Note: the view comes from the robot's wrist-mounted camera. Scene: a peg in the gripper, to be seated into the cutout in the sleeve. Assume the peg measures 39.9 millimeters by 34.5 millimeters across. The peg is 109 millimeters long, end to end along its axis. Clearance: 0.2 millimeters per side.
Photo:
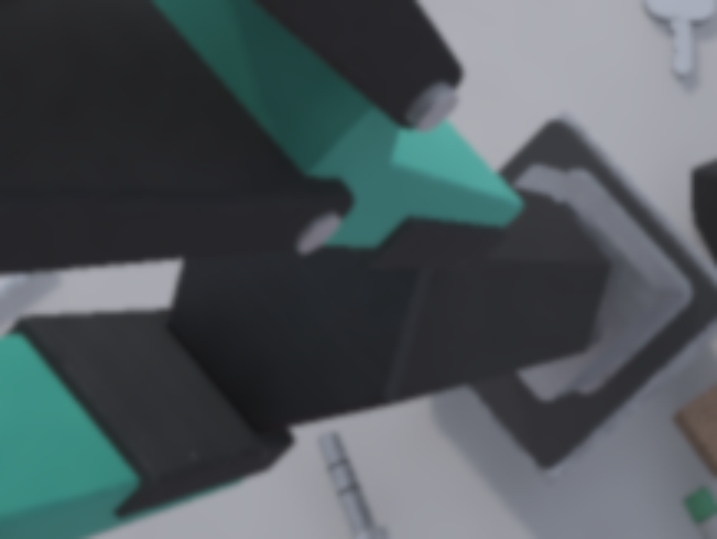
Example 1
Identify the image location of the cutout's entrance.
(541, 282)

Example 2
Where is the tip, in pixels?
(526, 283)

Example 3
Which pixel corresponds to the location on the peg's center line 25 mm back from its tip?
(490, 285)

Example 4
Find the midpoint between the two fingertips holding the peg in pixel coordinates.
(325, 288)

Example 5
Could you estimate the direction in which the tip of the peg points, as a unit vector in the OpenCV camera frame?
[0.22, -0.01, 0.98]

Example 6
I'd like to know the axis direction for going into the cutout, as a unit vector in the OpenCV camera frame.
[0.22, -0.01, 0.98]

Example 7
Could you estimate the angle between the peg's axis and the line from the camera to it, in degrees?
16

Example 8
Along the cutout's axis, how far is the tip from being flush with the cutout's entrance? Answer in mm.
Hard to tell from this far: probably 21 to 51 mm. A closer look would settle it.

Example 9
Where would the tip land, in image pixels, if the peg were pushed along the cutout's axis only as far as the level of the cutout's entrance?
(555, 282)

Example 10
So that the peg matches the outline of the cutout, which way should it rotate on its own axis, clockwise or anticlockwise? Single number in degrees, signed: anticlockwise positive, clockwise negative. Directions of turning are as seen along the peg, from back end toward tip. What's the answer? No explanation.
0

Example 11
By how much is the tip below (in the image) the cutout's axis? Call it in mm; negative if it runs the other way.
0.2

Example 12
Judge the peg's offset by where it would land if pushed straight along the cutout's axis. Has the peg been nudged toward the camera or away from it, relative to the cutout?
Toward it
